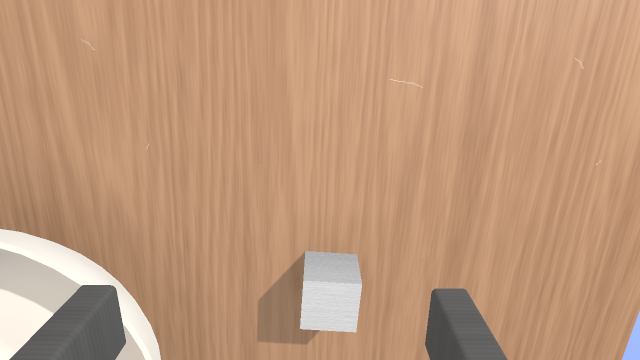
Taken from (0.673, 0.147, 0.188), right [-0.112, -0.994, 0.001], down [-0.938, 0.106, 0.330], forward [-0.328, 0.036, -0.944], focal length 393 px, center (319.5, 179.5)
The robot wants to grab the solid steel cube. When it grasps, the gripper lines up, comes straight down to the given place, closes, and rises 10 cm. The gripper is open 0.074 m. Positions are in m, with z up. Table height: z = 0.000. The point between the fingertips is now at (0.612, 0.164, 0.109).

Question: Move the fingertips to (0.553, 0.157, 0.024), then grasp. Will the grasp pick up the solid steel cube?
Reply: Yes

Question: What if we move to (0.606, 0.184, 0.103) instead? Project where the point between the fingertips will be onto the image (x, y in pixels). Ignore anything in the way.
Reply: (207, 328)

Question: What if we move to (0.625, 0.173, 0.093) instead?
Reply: (241, 240)
